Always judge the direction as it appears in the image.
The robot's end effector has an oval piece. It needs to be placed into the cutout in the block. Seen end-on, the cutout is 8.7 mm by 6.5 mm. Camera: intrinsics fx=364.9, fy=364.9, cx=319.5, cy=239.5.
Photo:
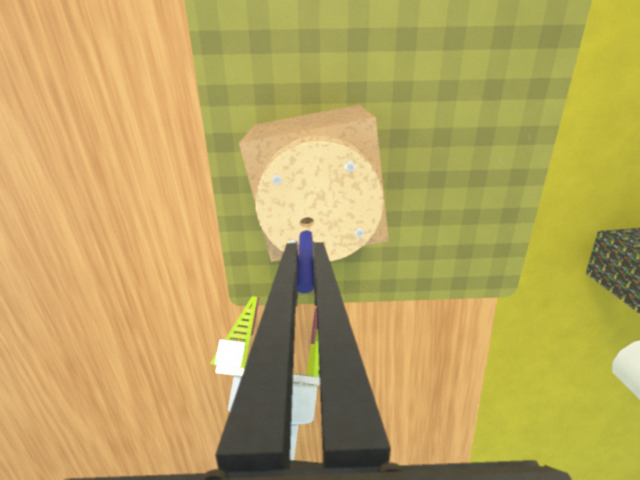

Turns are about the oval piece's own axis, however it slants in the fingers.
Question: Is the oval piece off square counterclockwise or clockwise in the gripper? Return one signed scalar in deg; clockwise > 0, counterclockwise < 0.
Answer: -10.2
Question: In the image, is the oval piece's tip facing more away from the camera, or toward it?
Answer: Away
